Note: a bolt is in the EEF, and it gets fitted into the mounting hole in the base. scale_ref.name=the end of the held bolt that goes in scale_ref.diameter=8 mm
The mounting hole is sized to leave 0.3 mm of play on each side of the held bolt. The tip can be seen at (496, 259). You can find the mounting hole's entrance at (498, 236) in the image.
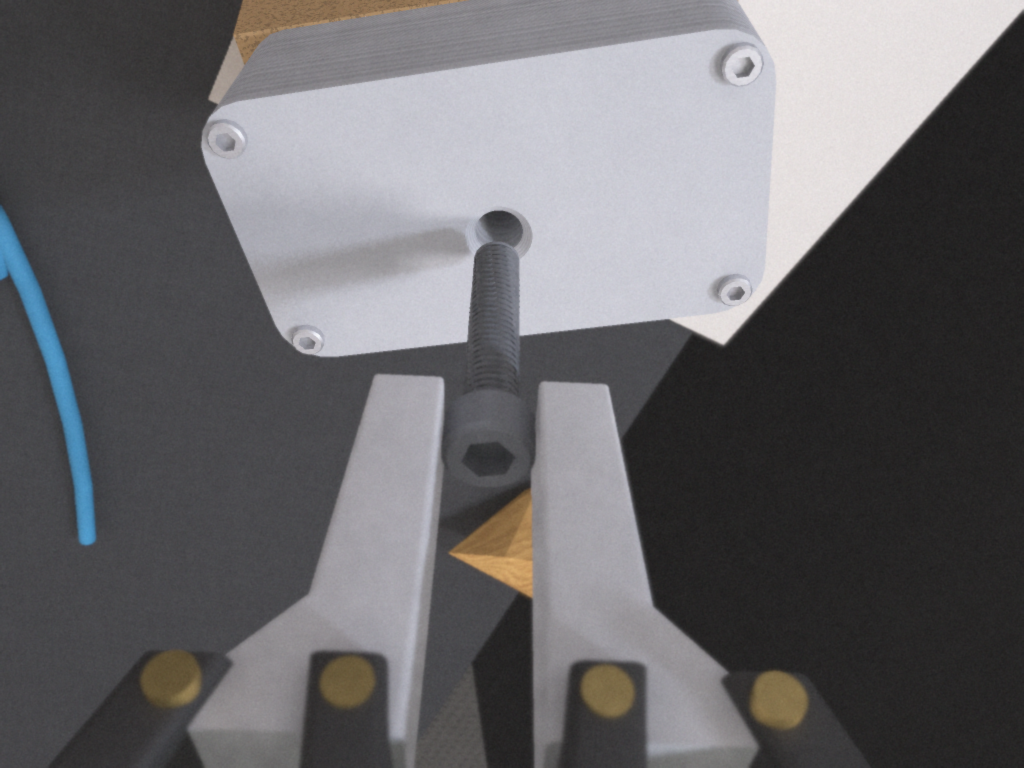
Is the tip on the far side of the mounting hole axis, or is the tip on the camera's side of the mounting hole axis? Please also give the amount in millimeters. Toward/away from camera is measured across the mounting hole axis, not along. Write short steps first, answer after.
Tip at (496, 259), mounting hole at (498, 236)
Gap along the axis ≈ 7.4 mm
Pushed straight in, it lands at (497, 236)
Its miss has a component of 0.4 px away from the camera
Scale that way ≈ 4.9 px/mm
Offset = 0.4 / 4.9 = 0.1 mm
=> far side, 0.1 mm
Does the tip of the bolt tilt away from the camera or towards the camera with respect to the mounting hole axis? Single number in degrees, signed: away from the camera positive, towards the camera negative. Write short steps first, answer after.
Tip at (496, 259)
30 mm back along its center line: (491, 376)
If it were straight, that would be at (491, 375)
The difference has a component of 1.2 px away from the camera
At about 5.27 px/mm, that's 1.2 / 5.27 = 0.2 mm
Its tail end leans asin(0.2 / 30) = 0° that way
=> 0
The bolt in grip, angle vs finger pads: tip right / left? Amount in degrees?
0°
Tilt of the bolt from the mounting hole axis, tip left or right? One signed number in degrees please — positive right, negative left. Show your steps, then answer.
Tip at (496, 259)
30 mm back along its center line: (491, 376)
If it were straight, that would be at (491, 375)
The difference has a component of 0.2 px right
At about 6.98 px/mm, that's 0.2 / 6.98 = 0.0 mm
Its tail end leans asin(0.0 / 30) = 0° that way
=> 0
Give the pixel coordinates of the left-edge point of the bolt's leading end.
(474, 258)
